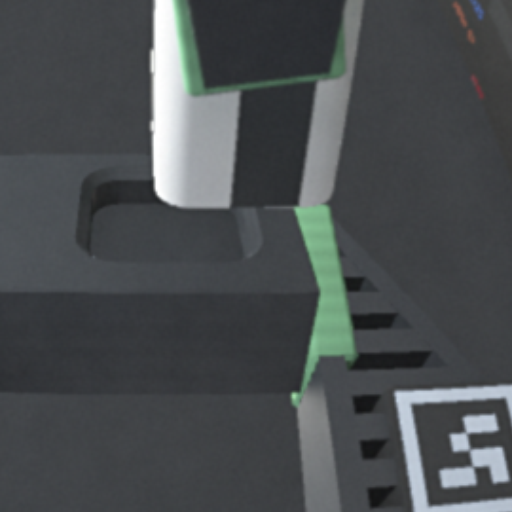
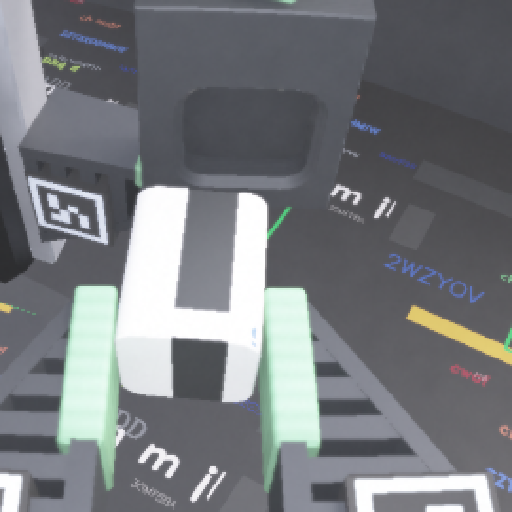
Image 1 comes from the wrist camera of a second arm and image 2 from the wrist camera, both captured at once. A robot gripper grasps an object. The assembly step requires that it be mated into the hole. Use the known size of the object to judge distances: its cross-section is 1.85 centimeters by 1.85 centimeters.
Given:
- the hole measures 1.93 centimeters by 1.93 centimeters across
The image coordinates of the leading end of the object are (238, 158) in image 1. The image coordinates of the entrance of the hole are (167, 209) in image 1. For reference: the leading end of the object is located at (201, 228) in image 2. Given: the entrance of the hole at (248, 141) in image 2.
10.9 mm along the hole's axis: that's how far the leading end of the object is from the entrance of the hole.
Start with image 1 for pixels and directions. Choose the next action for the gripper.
Tilt the object's back end 5° further from the camera, pivoting on its leading end. Shift the object 0.0078 m to the left and 0.0059 m further from the camera. Then push it straight in.
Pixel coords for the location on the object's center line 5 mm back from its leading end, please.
(241, 119)
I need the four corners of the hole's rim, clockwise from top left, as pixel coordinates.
(93, 170), (236, 171), (255, 255), (85, 255)
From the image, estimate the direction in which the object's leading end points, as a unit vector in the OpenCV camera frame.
[0.00, 0.78, 0.62]
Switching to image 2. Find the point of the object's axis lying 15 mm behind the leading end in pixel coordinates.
(192, 317)
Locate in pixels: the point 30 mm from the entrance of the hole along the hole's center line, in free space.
(255, 319)
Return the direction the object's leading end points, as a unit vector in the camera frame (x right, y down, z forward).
[0.09, -0.86, 0.50]
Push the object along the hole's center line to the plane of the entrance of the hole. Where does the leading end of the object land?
(201, 171)
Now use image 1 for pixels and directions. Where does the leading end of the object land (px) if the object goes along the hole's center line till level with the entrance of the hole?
(230, 240)
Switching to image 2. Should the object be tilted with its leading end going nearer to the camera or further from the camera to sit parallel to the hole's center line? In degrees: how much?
1° nearer
